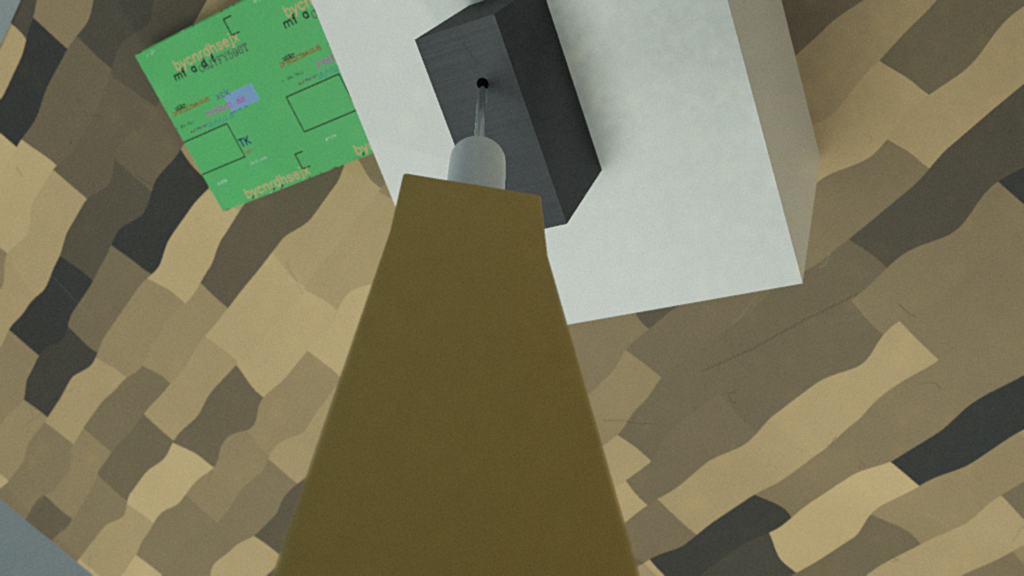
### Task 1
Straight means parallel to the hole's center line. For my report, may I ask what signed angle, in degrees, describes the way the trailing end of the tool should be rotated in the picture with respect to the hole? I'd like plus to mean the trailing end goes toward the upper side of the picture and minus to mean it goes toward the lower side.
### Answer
+3.6°

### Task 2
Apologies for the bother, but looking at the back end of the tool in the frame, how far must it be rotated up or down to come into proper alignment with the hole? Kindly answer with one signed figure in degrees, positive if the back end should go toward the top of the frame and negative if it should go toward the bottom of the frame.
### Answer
+3.6°

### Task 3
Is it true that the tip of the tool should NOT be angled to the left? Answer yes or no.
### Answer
yes
